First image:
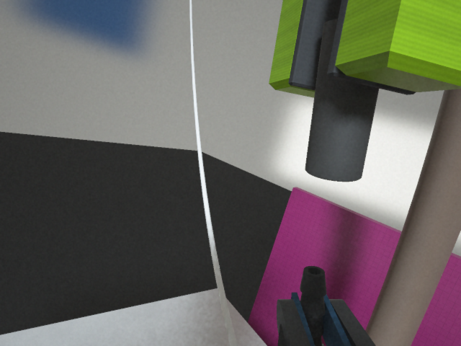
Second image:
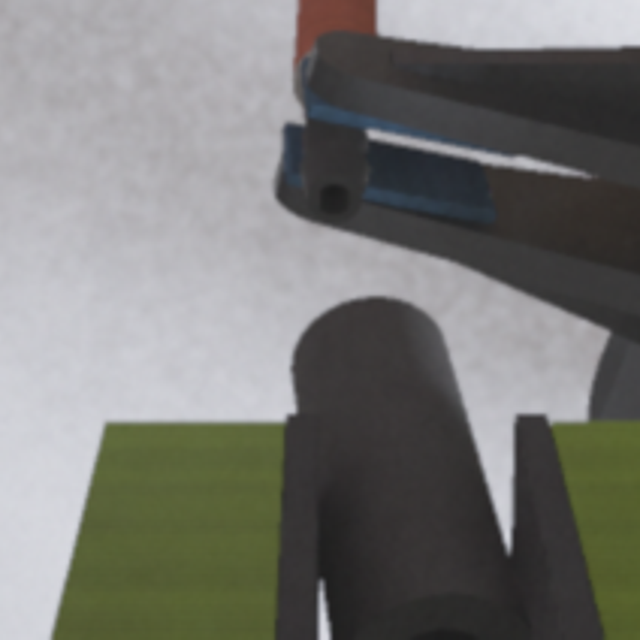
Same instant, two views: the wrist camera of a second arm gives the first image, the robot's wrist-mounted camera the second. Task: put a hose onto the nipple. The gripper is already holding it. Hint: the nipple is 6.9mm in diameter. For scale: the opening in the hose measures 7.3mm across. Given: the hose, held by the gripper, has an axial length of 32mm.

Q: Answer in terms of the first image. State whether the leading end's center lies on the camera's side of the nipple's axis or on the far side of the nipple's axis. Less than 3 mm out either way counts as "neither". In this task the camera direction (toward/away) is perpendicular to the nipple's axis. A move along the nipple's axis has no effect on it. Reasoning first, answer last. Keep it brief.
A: The first image: leading end at (332, 173), nipple at (314, 270)
The second image: leading end at (369, 361), nipple at (334, 199)
Let g be the gap along the axis, d the offset away from the first image's camera, and s the offset to the right in the first image
s ≈ 2.8 mm
In the first image it looks 22.6 mm out along the axis: 0.88 g + 0.48 d - 0.01 s = 22.6
In the second image it looks 3.0 mm across the axis (right is positive): -0.84 d + 0.55 s = 3.0
Solving: g = 26.7 mm, d = -1.7 mm
=> neither
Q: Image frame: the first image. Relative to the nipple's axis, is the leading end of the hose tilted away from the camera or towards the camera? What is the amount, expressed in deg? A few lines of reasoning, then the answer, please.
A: Leading end at (332, 173)
20 mm back along its center line: (346, 85)
If it were straight, that would be at (338, 85)
The difference has a component of 1.0 px towards the camera
At about 0.52 px/mm, that's 1.0 / 0.52 = 1.9 mm
Its back end leans asin(1.9 / 20) = 5° that way, so its leading end points away from the camera
=> away, 5 degrees
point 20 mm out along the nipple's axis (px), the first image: (318, 197)
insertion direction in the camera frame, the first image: [0.00, 0.98, 0.19]
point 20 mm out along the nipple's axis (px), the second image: (332, 325)
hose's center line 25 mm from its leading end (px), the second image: (420, 591)
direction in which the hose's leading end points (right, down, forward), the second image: [-0.11, -0.35, 0.93]
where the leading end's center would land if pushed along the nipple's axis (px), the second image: (365, 187)
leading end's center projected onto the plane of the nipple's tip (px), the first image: (325, 276)
